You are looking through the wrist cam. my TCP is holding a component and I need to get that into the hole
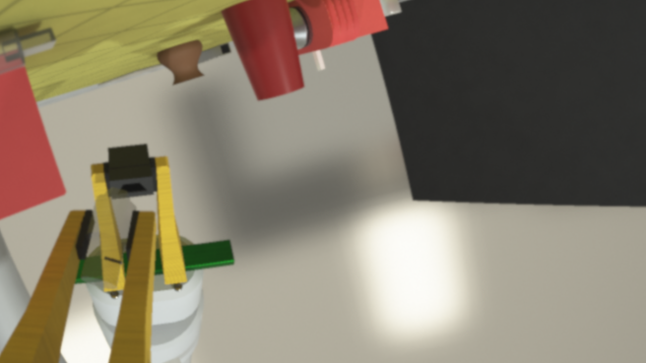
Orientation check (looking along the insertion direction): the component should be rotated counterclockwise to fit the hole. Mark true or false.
True
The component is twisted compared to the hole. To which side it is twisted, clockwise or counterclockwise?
Clockwise
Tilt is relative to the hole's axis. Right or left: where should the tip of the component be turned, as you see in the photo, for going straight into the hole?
left
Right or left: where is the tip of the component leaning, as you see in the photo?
right
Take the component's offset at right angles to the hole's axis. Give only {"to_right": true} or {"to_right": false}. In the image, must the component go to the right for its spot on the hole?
{"to_right": true}
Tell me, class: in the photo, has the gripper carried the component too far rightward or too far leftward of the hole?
It has carried it too far leftward.
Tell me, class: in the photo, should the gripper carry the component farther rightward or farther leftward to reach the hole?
It should carry it farther rightward.
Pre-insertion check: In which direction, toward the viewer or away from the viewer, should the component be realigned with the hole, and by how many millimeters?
Away from the viewer, 8.0 mm
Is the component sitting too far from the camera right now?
No
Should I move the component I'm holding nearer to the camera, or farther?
I should move it farther.
